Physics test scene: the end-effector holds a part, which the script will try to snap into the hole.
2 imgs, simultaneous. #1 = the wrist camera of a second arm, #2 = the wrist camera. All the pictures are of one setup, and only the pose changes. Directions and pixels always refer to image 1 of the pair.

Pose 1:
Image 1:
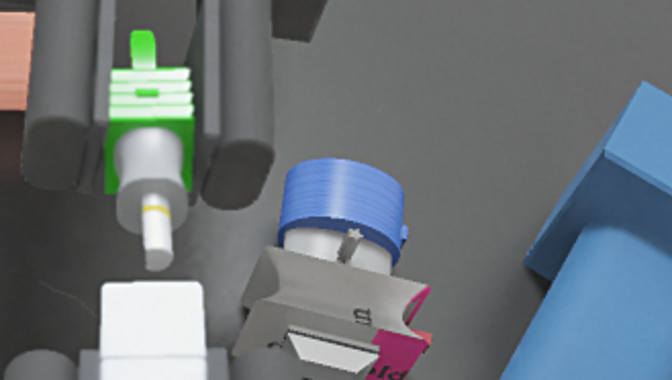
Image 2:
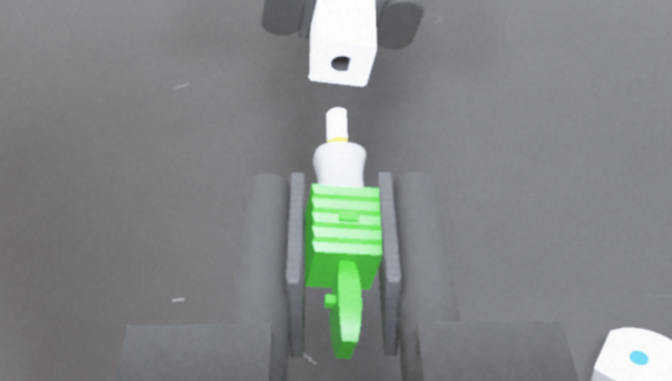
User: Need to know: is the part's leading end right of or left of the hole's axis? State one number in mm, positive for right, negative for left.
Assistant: 0.5

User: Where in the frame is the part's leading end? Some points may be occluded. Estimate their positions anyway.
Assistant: [155, 258]

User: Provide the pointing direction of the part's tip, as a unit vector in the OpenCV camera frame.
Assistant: [0.05, 0.65, -0.76]

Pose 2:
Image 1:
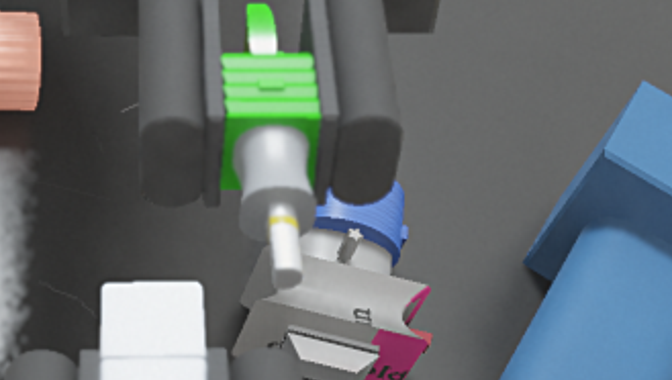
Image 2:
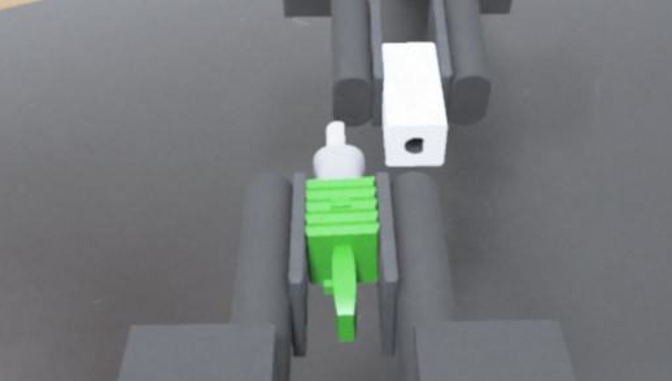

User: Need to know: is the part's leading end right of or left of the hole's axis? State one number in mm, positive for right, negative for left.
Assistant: 15.0

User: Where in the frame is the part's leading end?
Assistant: [285, 278]

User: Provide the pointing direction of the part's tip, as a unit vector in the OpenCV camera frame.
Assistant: [0.03, 0.73, -0.69]

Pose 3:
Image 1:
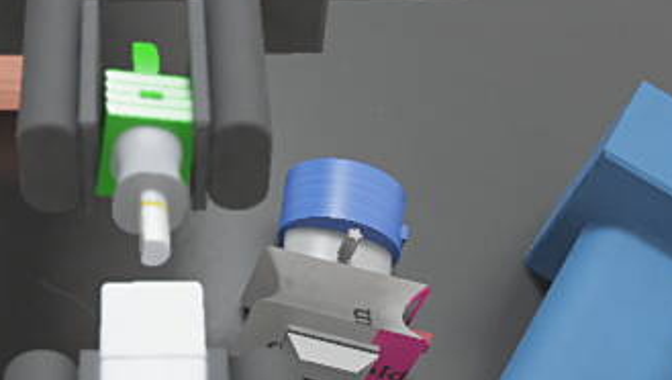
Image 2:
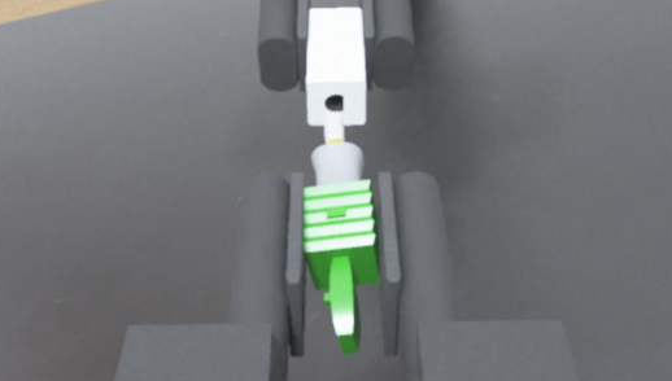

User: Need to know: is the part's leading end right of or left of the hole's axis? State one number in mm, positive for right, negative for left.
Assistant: 0.2

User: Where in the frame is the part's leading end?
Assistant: [152, 252]

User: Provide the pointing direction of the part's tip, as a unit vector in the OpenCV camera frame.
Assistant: [0.04, 0.58, -0.81]

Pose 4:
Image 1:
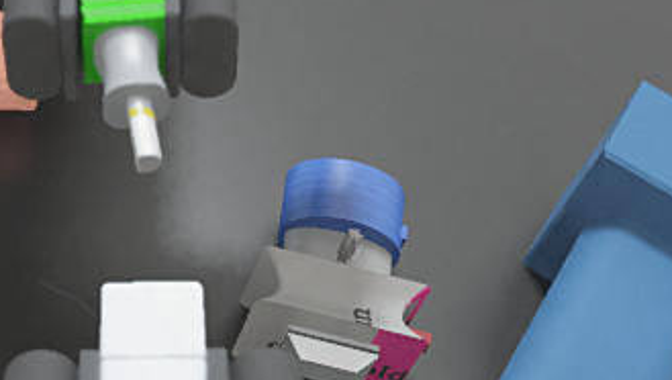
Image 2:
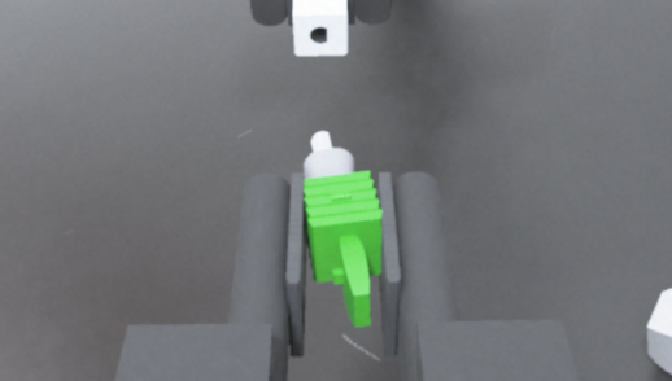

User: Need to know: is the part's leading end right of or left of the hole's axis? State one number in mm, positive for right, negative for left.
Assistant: -0.4

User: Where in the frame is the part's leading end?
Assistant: [146, 163]

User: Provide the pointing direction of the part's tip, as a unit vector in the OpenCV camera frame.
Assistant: [0.15, 0.80, -0.58]

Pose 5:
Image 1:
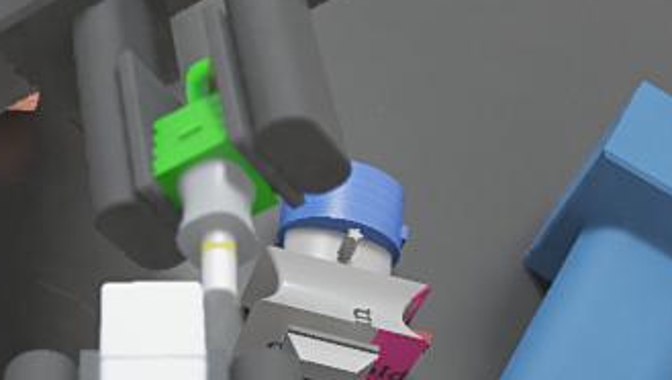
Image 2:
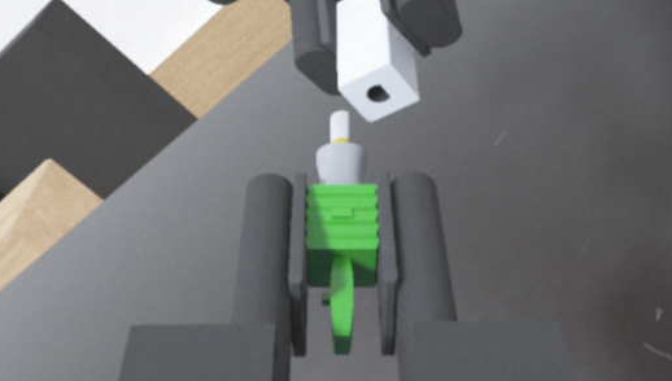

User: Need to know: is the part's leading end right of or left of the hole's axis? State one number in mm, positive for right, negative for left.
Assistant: 7.6

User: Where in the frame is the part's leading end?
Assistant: [218, 298]

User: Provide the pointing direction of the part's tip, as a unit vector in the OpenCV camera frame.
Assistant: [-0.02, 0.64, -0.77]

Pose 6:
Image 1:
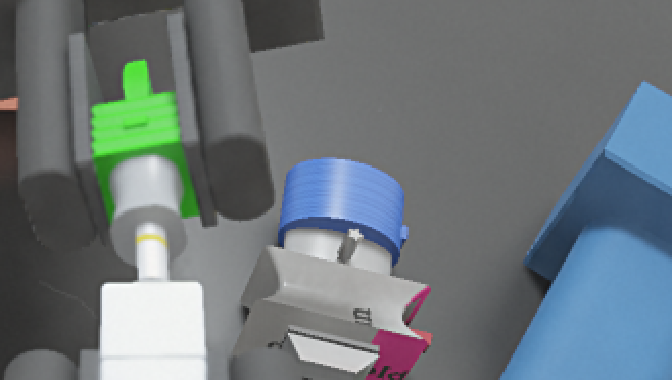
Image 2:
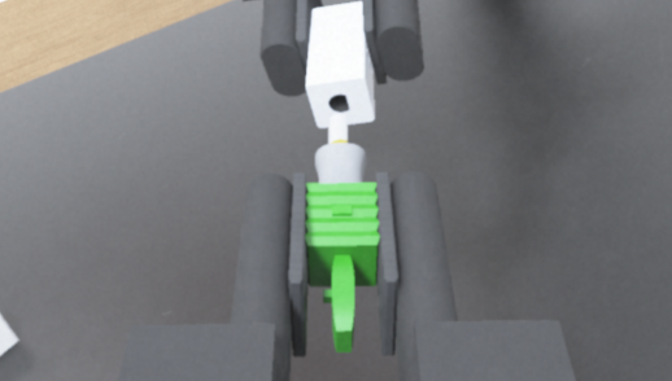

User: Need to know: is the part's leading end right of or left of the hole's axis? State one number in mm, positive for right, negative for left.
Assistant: 0.0

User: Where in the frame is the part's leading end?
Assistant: [151, 288]

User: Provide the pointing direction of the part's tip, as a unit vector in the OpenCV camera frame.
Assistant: [0.04, 0.61, -0.79]
